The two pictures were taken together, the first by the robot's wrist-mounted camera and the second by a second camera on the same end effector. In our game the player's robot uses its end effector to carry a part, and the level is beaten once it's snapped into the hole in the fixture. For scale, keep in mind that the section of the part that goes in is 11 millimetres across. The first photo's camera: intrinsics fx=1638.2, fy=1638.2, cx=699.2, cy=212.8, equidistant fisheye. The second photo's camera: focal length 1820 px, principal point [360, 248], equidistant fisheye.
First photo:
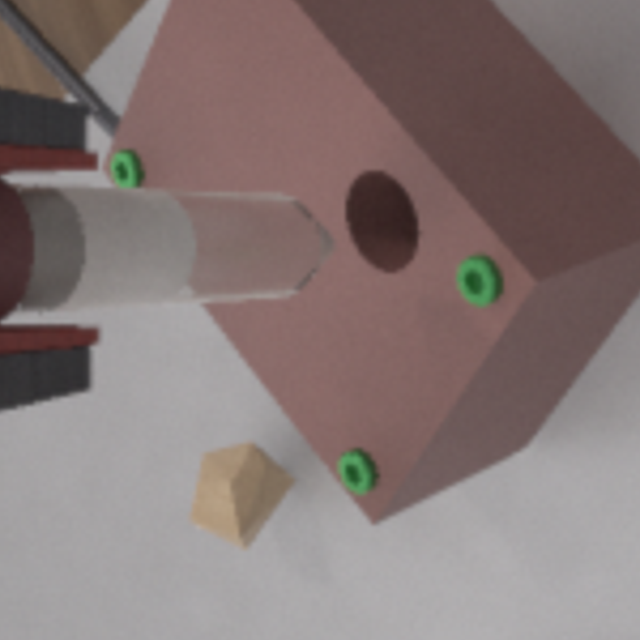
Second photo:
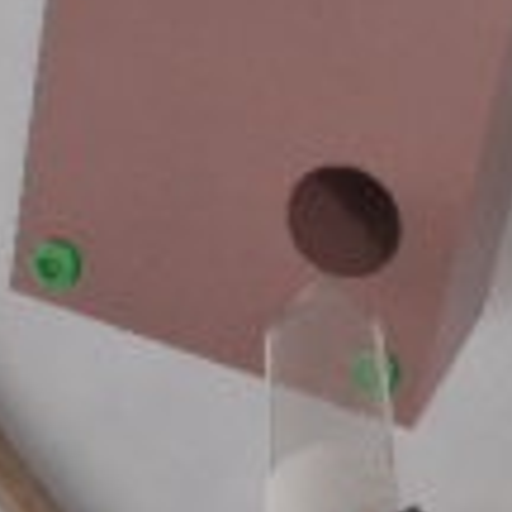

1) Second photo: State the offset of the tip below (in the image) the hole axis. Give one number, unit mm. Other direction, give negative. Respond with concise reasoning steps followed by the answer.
Tip at [321, 292], hole at [343, 222]
Gap along the axis ≈ 11.8 mm
Pushed straight in, it lands at [359, 246]
Its miss has a component of 22.1 px toward the bottom of the picture
Scale that way ≈ 9.1 px/mm
Offset = 22.1 / 9.1 = 2.4 mm
So: 2.4
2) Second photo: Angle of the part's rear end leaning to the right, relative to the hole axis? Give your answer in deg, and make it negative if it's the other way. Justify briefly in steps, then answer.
Tip at [321, 292]
30 mm back along its center line: [332, 480]
If it were straight, that would be at [204, 436]
The difference has a component of 119.9 px to the right
At about 11.46 px/mm, that's 119.9 / 11.46 = 10.5 mm
Its rear end leans asin(10.5 / 30) = 20° that way, so its tip points to the left
So: 20
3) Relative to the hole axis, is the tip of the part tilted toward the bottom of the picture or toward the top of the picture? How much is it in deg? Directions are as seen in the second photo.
Up, 7 deg
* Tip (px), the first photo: [325, 245]
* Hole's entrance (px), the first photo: [381, 221]
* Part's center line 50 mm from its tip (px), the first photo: [26, 248]
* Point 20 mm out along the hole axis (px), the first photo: [253, 262]
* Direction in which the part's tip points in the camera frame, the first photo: [0.32, 0.01, 0.95]
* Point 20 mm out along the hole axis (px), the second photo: [275, 300]
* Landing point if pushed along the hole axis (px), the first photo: [398, 221]
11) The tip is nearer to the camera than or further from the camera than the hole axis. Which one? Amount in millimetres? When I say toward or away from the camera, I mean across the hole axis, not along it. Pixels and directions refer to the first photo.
Nearer, 2.9 mm
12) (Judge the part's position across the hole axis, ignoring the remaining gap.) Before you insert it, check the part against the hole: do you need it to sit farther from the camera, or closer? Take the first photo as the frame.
Farther
